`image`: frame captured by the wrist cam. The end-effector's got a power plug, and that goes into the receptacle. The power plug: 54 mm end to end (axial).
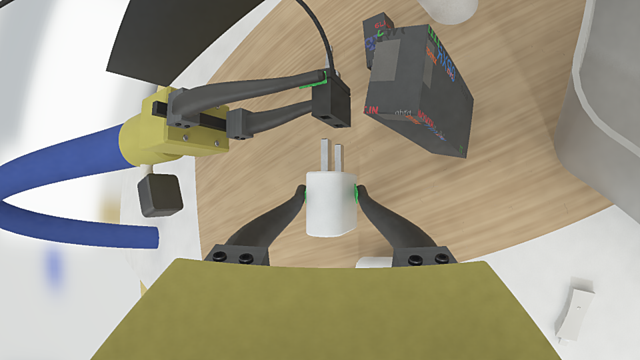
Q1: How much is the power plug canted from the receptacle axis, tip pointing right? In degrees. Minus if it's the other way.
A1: 0

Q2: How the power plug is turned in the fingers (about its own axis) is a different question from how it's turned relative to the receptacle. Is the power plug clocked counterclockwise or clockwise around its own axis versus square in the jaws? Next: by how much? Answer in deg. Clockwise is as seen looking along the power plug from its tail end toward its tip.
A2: Counterclockwise, 21 degrees

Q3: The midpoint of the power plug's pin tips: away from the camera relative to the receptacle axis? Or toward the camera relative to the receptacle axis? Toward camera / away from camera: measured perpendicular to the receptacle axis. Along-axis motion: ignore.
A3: Away

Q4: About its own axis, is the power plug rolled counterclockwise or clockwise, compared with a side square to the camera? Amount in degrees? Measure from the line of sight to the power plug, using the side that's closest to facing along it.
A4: Counterclockwise, 21 degrees

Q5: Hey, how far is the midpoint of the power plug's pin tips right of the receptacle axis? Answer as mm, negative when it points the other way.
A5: 0.1
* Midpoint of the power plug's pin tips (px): [333, 142]
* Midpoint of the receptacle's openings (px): [333, 121]
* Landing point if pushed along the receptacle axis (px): [333, 125]
